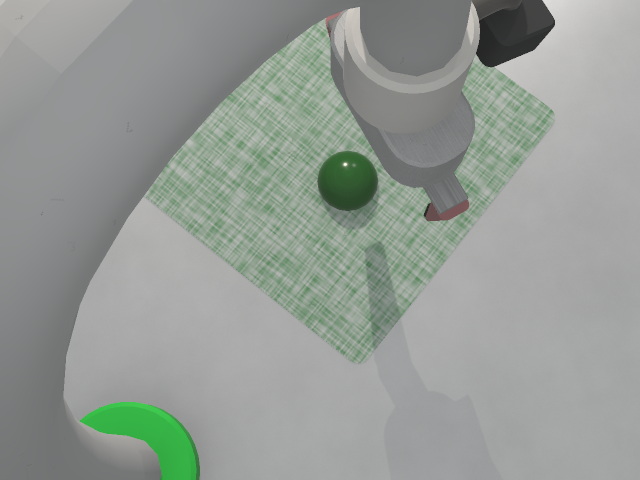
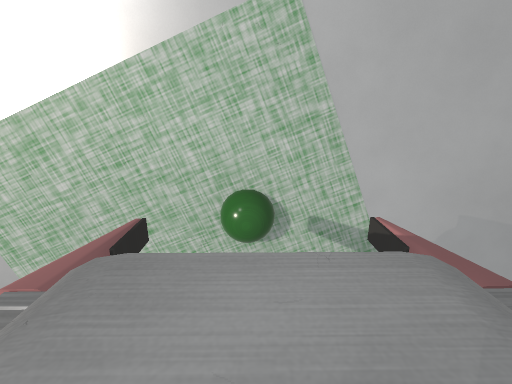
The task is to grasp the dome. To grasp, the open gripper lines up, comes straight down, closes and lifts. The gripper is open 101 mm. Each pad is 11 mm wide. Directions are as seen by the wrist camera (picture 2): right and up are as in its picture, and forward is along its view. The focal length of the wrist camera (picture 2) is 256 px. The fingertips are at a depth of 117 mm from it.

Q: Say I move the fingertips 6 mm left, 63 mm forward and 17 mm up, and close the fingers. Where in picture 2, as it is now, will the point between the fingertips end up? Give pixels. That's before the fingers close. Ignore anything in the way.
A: (249, 191)

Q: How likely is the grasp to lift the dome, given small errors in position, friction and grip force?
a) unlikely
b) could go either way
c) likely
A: a

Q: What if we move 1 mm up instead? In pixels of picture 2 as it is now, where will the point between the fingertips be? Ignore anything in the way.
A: (258, 225)

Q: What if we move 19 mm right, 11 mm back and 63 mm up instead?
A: (304, 80)

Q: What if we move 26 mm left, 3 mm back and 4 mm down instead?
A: (199, 238)

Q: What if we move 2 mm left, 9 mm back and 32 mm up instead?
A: (254, 156)

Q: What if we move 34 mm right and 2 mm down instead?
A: (333, 232)

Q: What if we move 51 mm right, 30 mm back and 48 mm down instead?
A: (408, 383)

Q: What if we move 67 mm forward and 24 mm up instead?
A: (257, 181)

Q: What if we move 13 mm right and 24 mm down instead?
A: (286, 280)
